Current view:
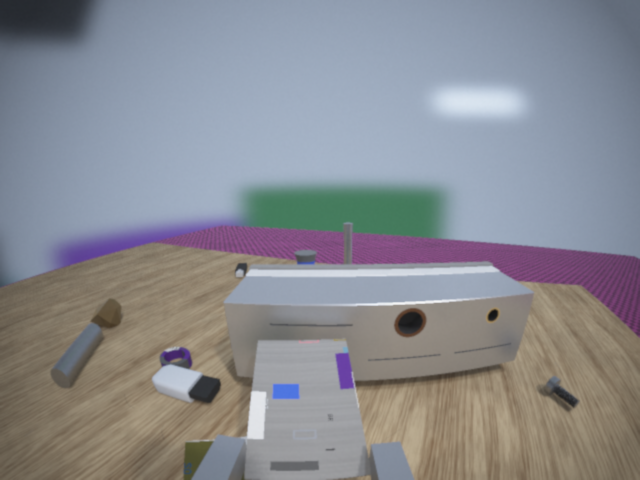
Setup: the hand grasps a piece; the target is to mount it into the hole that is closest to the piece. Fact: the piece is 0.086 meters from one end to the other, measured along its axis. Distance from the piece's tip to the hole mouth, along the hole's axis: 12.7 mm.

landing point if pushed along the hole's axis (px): (303, 330)

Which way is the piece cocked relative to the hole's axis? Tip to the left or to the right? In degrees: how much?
left, 8°

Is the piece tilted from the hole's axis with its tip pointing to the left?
yes
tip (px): (301, 340)

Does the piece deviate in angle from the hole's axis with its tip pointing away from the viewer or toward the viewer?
toward

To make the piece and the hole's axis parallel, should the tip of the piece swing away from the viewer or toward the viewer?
away
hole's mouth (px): (310, 325)

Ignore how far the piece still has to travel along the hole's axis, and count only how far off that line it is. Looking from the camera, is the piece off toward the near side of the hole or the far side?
Far side
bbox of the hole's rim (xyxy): [271, 323, 351, 326]
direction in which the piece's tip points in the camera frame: [-0.08, -0.46, 0.88]
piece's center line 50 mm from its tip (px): (304, 412)
